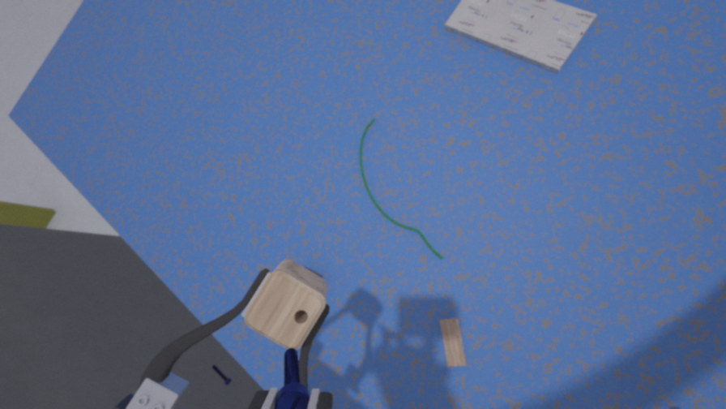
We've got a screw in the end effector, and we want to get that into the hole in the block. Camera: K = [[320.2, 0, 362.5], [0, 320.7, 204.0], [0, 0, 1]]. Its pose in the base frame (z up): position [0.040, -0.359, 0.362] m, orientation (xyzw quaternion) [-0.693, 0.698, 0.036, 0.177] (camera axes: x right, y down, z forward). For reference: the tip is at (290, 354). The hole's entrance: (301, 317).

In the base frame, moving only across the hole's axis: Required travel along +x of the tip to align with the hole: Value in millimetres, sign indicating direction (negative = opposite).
3.2
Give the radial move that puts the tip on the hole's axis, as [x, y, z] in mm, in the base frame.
[3.2, -0.8, 0.4]
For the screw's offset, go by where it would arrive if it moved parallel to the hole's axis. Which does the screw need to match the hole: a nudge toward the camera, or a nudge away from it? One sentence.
It needs a nudge toward the camera.
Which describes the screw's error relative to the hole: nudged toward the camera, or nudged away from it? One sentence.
It's nudged away from the camera.
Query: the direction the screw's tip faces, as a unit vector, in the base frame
[0.14, 0.51, -0.85]
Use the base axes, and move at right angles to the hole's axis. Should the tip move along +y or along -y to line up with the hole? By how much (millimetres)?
-y, 0.8 mm
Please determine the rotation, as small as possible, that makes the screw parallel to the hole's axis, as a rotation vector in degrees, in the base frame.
[-8, -2, -3]
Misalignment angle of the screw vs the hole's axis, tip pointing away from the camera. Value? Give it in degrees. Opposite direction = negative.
5
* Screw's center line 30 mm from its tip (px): (292, 398)
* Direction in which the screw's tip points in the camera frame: [-0.23, 0.04, 0.97]
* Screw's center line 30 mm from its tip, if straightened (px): (276, 405)
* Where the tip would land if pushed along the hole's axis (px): (299, 324)
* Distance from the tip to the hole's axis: 3.4 mm
